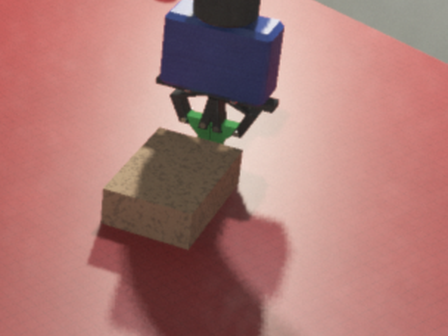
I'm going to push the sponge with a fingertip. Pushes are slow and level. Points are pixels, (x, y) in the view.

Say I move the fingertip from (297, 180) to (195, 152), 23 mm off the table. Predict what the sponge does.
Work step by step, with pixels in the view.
In the view, it goes mostly left.
The center of mass is at (173, 185). Projected to the push's height, it's at (174, 174).
The push's line passes above the center of mass.
Pushing left, above the center of mass, turns it counterclockwise.
Answer: It slides, and turns counterclockwise by about 30° (seen from above).
